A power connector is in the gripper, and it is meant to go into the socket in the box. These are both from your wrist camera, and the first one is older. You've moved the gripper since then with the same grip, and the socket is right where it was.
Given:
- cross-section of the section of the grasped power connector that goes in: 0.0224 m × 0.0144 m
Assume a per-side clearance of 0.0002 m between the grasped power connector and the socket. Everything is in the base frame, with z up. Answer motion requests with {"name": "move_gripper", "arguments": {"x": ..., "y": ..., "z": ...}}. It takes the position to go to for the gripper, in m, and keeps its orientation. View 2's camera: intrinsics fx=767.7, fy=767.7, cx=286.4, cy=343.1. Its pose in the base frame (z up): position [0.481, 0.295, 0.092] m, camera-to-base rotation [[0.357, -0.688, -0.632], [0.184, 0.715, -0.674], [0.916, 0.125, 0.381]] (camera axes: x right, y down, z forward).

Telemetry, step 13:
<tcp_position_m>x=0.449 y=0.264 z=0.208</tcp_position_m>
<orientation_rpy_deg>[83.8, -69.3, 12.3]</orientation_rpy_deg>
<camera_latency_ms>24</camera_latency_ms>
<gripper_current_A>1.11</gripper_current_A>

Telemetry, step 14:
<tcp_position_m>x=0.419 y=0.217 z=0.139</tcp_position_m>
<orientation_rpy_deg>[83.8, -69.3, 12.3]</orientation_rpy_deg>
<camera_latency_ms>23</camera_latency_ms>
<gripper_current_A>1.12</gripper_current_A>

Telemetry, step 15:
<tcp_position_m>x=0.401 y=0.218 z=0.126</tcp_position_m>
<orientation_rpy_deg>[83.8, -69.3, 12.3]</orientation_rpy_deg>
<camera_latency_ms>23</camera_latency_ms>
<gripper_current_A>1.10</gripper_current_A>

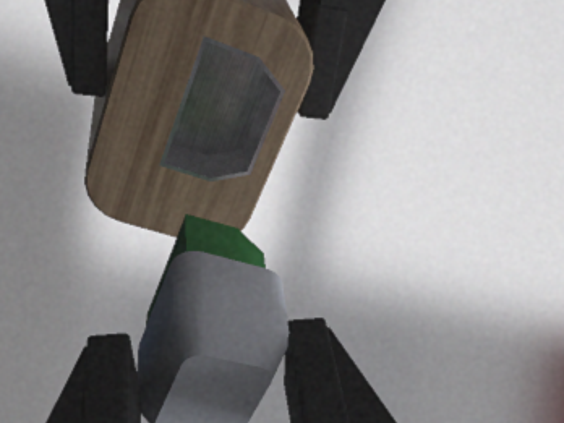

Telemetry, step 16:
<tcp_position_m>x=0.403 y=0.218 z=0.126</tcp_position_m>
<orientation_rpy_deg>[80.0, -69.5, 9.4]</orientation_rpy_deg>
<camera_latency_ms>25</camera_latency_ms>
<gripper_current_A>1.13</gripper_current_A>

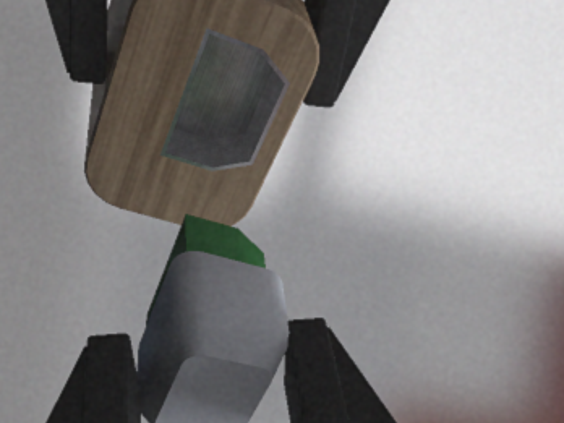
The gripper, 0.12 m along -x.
{"name": "move_gripper", "arguments": {"x": 0.283, "y": 0.218, "z": 0.126}}
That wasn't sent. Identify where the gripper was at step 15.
x=0.401 y=0.218 z=0.126
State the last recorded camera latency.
25 ms
